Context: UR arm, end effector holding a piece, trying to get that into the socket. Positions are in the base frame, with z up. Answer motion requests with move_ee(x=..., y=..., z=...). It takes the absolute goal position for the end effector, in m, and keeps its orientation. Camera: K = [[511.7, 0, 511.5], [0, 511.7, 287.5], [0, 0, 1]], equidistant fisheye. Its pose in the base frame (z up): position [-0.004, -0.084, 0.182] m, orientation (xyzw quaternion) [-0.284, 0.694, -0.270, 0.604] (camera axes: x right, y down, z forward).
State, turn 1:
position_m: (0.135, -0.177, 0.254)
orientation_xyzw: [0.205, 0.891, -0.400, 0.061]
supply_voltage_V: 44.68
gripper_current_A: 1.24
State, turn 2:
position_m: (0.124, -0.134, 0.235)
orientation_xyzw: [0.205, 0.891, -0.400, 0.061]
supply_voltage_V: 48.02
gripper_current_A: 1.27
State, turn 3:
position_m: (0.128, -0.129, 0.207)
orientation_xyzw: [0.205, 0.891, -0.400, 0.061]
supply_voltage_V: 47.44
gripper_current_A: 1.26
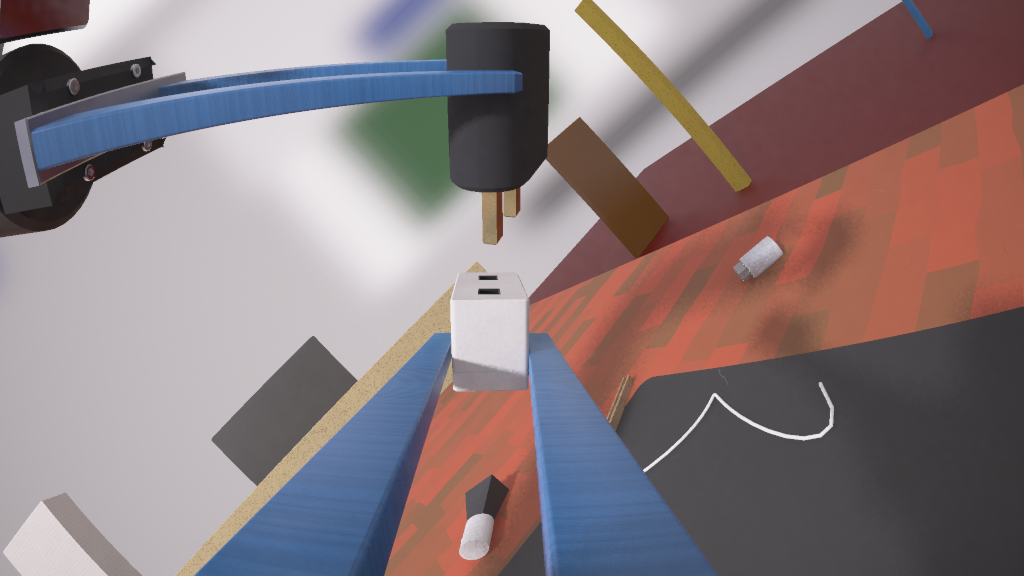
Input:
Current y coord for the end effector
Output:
-0.129
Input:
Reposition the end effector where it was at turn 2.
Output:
move_ee(x=0.124, y=-0.134, z=0.235)
